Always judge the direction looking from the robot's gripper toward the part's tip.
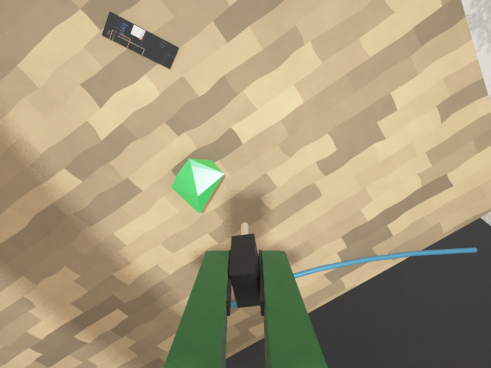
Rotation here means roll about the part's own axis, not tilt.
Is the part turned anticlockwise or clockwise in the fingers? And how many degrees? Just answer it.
9° anticlockwise
